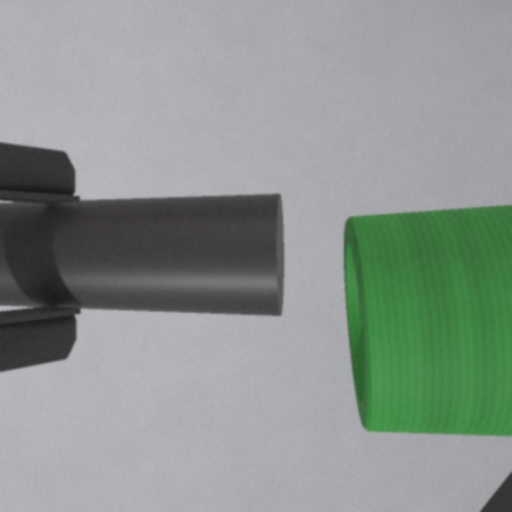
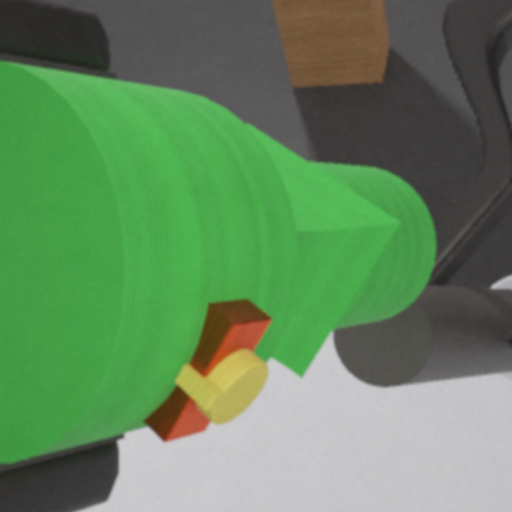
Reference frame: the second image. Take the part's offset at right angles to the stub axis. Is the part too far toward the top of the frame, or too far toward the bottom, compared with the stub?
Too far toward the top
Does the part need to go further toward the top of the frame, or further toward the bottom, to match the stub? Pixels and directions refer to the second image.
Further toward the bottom
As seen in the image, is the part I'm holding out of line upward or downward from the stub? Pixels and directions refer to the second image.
upward
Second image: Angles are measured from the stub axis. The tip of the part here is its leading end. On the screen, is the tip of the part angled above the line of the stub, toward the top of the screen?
Yes
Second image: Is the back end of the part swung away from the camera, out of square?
No
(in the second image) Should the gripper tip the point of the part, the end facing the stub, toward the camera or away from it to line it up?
Toward the camera
